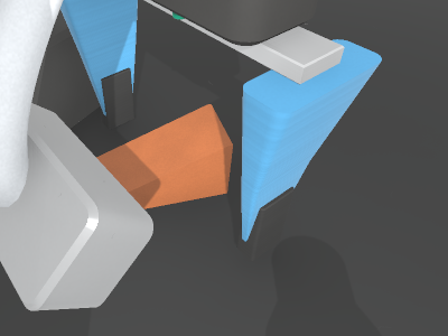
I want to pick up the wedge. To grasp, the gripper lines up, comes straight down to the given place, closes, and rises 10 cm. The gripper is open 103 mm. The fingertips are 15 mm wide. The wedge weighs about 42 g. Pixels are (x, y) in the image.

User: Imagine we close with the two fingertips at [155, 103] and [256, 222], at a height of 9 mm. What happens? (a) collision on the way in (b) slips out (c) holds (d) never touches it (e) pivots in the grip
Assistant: c
